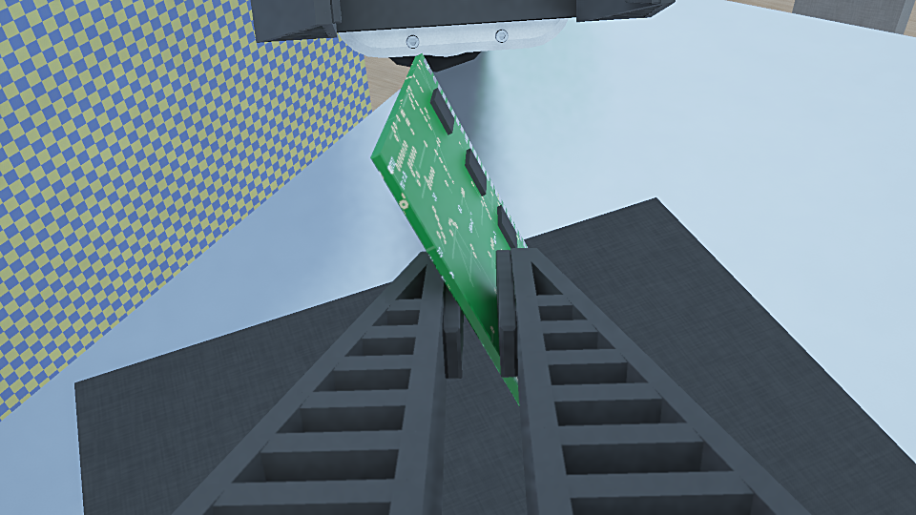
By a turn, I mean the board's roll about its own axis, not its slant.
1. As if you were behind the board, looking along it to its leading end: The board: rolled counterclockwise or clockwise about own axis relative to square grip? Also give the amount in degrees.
26° counterclockwise
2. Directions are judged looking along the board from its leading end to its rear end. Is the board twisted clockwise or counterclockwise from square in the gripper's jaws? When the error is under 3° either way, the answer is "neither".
clockwise
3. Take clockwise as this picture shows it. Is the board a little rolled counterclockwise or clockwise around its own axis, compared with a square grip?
counterclockwise
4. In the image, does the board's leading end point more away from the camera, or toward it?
away
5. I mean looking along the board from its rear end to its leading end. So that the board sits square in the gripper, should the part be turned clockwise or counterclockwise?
clockwise
